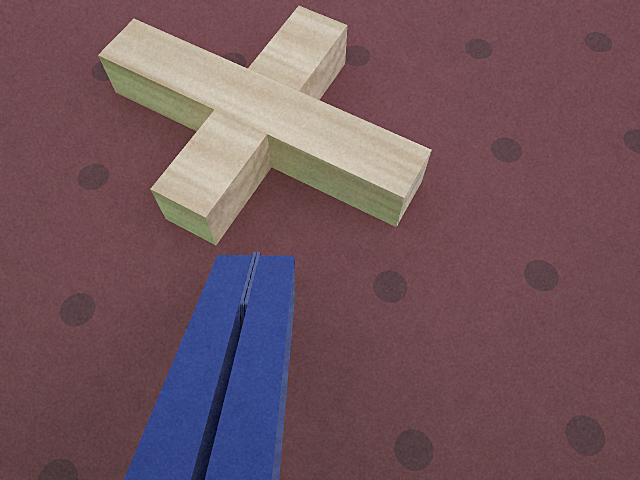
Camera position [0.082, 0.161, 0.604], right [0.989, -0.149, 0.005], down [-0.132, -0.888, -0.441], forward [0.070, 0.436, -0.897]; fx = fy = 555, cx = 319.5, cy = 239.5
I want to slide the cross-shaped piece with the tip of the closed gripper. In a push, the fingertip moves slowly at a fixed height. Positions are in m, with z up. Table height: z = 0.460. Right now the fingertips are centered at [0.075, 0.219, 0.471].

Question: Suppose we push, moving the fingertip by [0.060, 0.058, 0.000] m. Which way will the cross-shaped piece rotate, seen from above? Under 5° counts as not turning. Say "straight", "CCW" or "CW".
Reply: CCW

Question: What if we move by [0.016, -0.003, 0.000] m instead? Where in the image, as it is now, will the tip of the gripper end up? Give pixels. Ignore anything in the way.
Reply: [320, 275]

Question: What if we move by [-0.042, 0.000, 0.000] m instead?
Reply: [92, 295]

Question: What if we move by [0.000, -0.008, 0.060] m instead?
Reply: [225, 167]

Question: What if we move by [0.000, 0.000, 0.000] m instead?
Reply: [257, 272]
